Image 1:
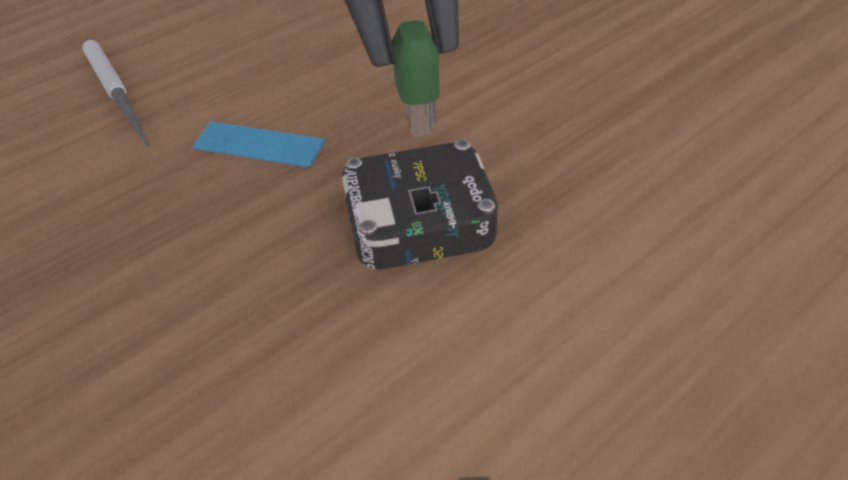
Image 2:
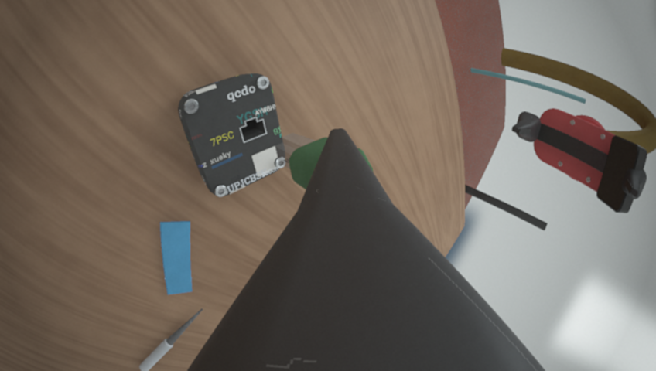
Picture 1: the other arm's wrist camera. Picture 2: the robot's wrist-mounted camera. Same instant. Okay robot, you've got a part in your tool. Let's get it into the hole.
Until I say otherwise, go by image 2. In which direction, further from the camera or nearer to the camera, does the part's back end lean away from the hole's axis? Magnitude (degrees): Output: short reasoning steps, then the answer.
Tip at (289, 148)
10 mm back along its center line: (304, 155)
If it were straight, that would be at (304, 155)
The difference has a component of 0.1 px nearer to the camera
At about 2.28 px/mm, that's 0.1 / 2.28 = 0.0 mm
Its back end leans asin(0.0 / 10) = 0° that way
Final answer: 0°
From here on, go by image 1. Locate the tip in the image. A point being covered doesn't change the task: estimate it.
(418, 125)
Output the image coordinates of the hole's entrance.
(422, 200)
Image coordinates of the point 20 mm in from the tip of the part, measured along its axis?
(416, 75)
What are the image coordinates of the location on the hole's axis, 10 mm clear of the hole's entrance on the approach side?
(421, 180)
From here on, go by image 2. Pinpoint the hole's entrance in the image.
(253, 130)
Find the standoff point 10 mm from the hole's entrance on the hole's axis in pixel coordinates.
(261, 134)
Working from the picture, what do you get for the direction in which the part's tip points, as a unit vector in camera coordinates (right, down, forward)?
[-0.63, -0.37, 0.69]
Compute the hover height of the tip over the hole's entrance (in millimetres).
35.4
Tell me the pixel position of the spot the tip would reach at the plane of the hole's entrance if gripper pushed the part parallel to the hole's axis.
(253, 130)
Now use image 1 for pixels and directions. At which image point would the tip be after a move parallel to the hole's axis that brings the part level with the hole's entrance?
(422, 200)
